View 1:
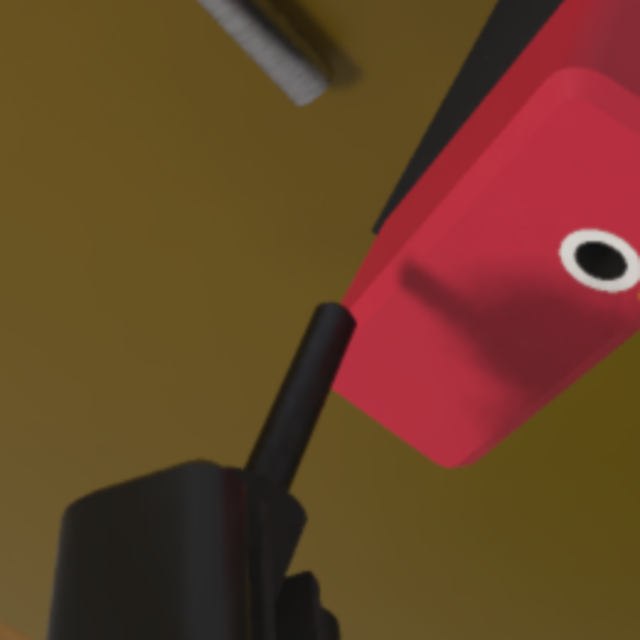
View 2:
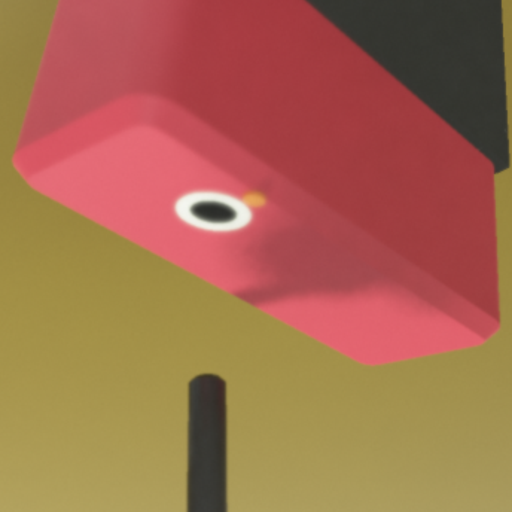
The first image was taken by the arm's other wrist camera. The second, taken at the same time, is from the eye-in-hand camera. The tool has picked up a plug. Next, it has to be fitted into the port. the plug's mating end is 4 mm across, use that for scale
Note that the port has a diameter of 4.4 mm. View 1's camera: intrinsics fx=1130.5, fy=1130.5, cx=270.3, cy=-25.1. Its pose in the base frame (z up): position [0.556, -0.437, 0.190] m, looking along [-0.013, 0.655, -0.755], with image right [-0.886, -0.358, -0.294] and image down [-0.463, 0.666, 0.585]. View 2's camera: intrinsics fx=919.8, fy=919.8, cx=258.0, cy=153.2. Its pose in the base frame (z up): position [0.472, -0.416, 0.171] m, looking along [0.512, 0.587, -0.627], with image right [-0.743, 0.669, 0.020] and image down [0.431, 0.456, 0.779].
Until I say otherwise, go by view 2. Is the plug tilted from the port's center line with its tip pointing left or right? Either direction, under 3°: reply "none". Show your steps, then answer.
Tip at x=207, y=378
10 mm back along its center line: x=207, y=475
If it were straight, that would be at x=194, y=475
The difference has a component of 12.9 px right
At about 10.02 px/mm, that's 12.9 / 10.02 = 1.3 mm
Its back end leans asin(1.3 / 10) = 7° that way, so its tip points left
So: left
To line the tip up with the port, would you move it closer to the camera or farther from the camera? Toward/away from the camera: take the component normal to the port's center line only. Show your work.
View 2: tip at x=207, y=378, port at x=213, y=211
View 1: tip at x=338, y=312, port at x=600, y=260
Let g be the gap along the axis, d the offset away from view 2's camera, and s the offset to the right in view 2
s ≈ 1.7 mm
In view 2 it looks 17.4 mm out along the axis: 0.88 g + 0.47 d - 0.01 s = 17.4
In view 1 it looks -19.9 mm across the axis (right is positive): -0.93 d + 0.37 s = -19.9
Solving: g = 8.0 mm, d = 22.1 mm
So: closer
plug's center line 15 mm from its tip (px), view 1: x=273, y=463
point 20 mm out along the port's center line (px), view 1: x=539, y=454
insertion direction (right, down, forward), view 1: [0.44, -0.50, 0.75]
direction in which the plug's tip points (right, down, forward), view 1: [0.39, -0.61, 0.69]
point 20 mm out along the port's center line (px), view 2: x=180, y=434
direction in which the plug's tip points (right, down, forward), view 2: [-0.03, -0.85, 0.53]
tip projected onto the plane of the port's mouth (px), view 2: x=217, y=308
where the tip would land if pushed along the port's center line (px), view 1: x=370, y=251
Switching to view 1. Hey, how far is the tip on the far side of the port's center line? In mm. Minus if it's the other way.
+12.1
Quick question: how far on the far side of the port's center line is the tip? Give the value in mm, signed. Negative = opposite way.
+12.1
